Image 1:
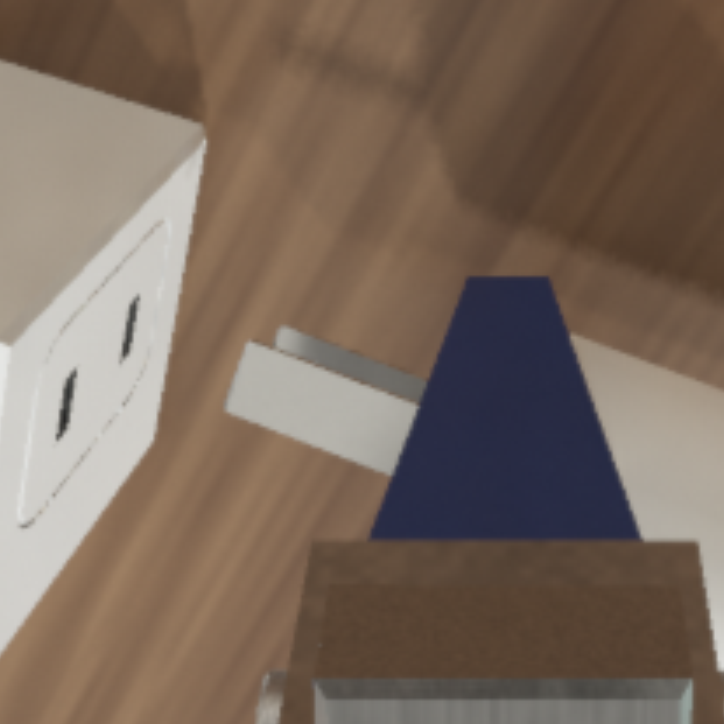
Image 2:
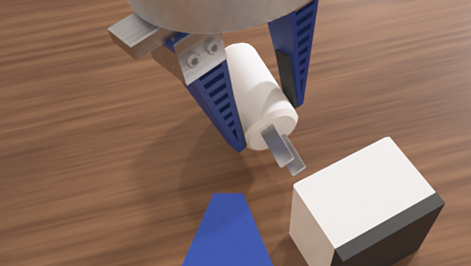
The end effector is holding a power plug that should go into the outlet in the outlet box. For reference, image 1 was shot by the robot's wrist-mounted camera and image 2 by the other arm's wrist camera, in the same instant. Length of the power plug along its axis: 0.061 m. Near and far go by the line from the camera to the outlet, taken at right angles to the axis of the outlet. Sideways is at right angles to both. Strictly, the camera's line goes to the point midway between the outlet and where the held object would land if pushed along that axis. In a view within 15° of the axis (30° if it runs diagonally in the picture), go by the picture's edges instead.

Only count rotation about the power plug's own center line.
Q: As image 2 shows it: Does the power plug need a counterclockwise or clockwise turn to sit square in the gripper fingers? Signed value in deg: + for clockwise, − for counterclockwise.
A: 27
